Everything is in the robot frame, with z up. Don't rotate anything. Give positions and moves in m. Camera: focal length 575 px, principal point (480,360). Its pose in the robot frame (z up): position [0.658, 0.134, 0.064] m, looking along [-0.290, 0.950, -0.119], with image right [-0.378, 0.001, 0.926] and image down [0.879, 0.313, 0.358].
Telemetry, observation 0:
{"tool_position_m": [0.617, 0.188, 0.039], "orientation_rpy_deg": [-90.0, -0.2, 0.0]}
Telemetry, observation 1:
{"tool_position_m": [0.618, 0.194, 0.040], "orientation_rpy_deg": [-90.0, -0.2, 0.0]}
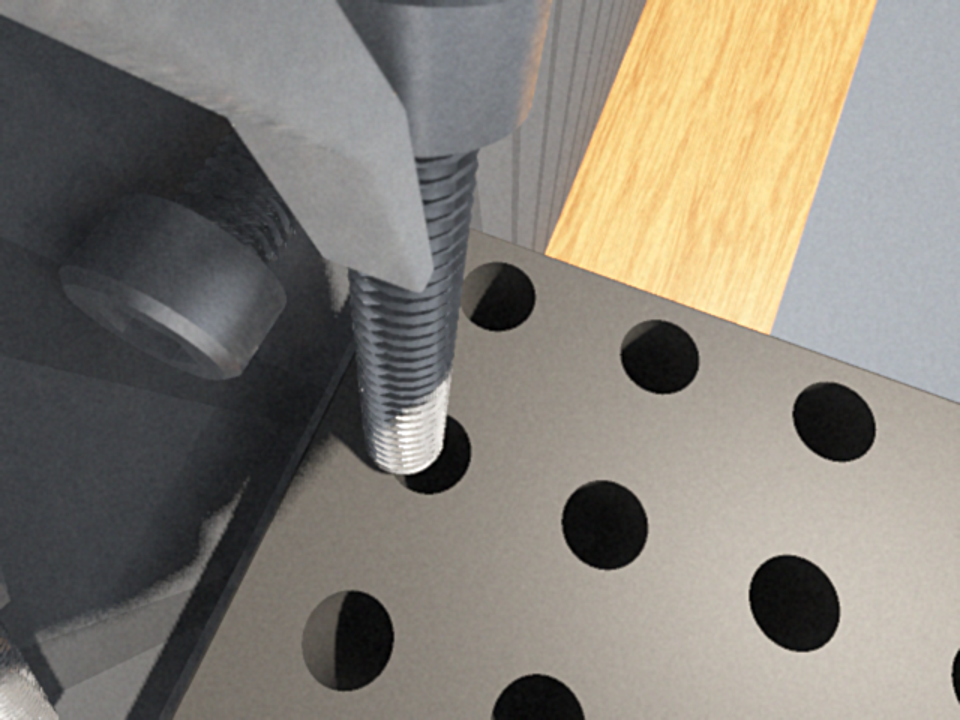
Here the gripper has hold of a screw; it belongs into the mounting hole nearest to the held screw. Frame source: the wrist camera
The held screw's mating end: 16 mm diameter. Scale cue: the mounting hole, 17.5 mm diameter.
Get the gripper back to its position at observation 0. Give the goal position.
[0.617, 0.188, 0.039]
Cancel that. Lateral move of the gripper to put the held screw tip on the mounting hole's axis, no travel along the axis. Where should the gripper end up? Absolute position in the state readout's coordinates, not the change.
[0.618, 0.194, 0.045]
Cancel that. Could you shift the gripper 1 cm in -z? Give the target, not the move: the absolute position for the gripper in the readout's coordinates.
[0.618, 0.194, 0.030]
